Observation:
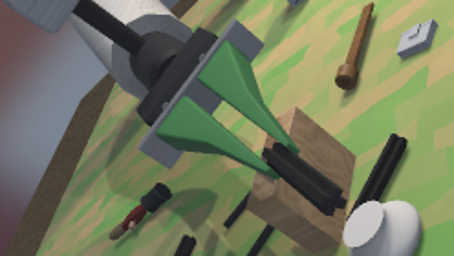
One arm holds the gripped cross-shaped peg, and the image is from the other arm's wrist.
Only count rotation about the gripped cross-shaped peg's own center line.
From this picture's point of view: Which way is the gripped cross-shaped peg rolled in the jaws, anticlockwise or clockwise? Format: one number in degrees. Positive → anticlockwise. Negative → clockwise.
+20
